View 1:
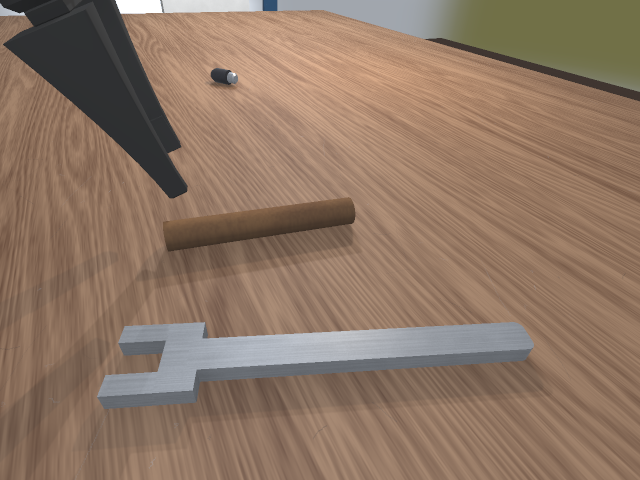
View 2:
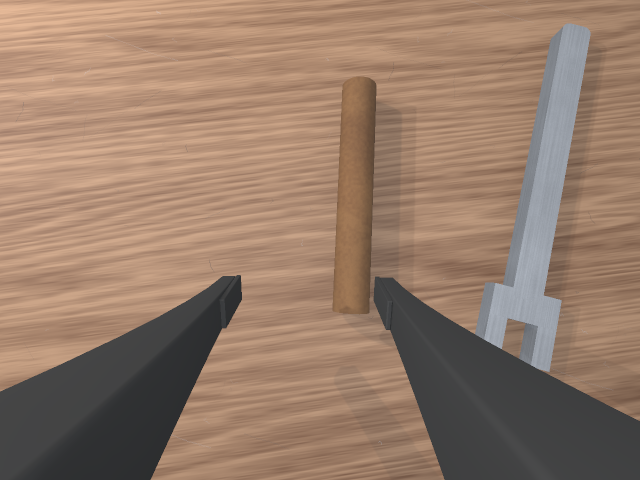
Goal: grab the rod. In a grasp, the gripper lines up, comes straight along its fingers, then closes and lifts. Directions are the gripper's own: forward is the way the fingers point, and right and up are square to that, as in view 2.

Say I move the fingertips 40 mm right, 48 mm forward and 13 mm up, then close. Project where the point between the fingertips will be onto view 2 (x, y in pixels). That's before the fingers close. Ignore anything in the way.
[374, 238]

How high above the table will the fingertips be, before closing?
10 mm

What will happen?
It's held firmly, and lifts cleanly.

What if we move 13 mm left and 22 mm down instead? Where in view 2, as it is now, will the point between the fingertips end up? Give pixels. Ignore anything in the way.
[281, 329]
